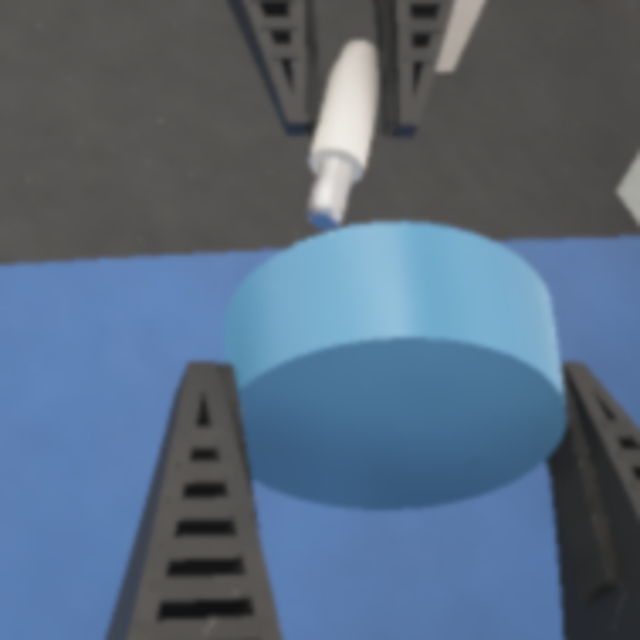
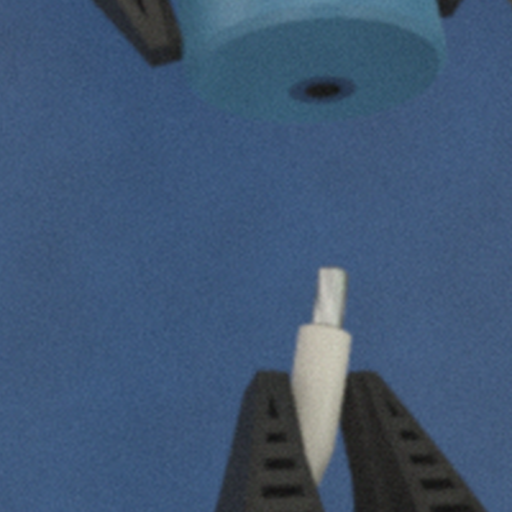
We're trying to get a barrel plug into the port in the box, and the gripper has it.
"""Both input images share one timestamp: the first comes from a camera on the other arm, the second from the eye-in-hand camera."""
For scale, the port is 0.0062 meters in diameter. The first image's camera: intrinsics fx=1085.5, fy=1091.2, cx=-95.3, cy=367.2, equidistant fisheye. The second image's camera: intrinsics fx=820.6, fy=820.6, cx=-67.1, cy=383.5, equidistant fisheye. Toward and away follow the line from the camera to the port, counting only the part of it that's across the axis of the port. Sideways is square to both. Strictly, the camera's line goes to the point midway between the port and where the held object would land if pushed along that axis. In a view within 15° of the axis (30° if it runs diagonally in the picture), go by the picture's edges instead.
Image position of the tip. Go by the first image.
(323, 221)
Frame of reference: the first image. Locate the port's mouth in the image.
(361, 341)
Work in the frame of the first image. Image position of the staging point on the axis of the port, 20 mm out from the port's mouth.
(354, 219)
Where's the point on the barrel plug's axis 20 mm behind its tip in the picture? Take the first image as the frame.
(346, 123)
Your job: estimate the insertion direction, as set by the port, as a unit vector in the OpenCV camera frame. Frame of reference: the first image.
[-0.18, 0.85, -0.49]
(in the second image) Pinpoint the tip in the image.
(333, 269)
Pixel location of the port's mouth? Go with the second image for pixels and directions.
(322, 90)
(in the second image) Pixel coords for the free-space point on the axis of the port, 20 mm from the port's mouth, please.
(337, 209)
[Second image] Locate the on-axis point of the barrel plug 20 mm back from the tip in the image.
(316, 387)
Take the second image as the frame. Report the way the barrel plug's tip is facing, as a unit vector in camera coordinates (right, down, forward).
[0.24, -0.96, 0.12]
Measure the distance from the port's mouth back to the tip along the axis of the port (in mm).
27.4
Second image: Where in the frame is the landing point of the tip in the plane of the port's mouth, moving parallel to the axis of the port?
(317, 113)
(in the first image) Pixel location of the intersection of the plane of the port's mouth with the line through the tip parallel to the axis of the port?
(328, 379)
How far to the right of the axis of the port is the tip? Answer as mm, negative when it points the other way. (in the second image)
-1.5
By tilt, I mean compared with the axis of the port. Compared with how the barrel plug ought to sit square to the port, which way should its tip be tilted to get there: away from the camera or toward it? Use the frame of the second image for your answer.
Toward it
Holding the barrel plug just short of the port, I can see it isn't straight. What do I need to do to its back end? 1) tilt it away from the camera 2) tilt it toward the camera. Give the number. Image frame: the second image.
1
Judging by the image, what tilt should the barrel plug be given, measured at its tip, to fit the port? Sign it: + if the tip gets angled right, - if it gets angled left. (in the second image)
-10.5°
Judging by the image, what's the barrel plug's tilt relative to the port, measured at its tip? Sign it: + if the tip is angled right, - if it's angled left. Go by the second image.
10.5°
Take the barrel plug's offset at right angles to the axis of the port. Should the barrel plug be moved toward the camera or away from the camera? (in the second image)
toward the camera
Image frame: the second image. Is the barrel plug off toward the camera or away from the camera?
away from the camera
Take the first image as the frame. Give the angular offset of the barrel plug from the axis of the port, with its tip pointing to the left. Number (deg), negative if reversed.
13.9
